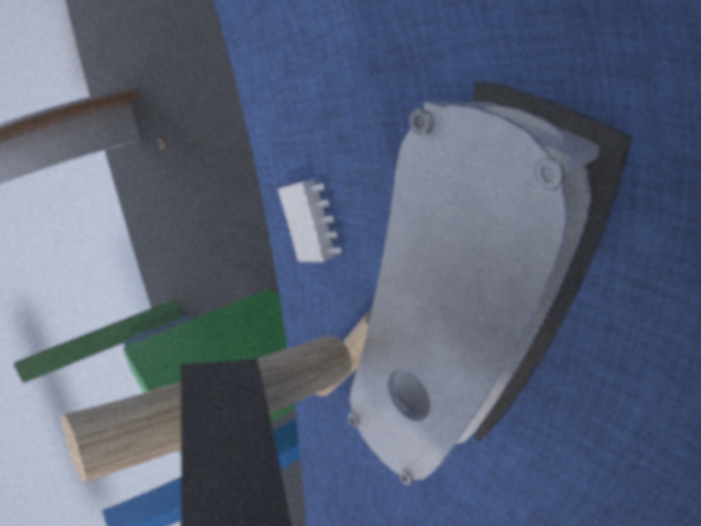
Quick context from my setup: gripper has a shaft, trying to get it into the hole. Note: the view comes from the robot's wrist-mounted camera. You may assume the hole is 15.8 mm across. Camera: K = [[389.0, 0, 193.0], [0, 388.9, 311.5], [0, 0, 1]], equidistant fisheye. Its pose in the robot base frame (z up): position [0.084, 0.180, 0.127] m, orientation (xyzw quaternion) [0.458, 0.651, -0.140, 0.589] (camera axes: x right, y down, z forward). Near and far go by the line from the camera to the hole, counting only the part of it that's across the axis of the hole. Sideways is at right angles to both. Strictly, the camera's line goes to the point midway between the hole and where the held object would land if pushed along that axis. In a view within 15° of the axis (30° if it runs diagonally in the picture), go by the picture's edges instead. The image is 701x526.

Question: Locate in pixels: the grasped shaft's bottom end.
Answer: (332, 359)

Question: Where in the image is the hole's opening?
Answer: (408, 396)

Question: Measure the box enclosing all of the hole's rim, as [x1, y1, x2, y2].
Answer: [387, 369, 430, 421]

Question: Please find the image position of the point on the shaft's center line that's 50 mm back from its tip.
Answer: (199, 409)

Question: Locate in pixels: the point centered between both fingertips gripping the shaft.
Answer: (218, 390)

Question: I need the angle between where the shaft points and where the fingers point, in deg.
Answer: 67 deg

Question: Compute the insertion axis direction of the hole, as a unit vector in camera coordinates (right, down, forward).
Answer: [0.90, -0.36, 0.27]

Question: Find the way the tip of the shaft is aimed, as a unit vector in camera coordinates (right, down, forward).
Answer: [0.85, -0.17, 0.50]

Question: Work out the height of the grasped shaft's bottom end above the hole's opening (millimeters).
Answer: 2.4 mm

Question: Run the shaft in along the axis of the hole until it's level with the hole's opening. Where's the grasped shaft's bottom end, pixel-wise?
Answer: (338, 356)

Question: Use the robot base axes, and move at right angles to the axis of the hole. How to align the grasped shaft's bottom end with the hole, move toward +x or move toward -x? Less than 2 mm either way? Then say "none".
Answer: -x

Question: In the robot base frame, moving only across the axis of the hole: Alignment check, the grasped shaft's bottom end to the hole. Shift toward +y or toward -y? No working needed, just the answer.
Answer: +y

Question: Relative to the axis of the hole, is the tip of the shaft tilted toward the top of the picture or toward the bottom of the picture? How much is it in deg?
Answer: Down, 3 deg

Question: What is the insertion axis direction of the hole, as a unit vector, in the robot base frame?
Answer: [0.00, 0.00, -1.00]

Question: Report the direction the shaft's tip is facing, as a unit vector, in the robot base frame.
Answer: [0.28, -0.08, -0.96]

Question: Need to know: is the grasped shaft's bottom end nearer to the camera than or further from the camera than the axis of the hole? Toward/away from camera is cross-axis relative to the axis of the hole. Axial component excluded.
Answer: Further

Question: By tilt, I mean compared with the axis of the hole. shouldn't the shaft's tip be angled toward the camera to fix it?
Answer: yes

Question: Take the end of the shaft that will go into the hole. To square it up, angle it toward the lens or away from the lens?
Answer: Toward the lens
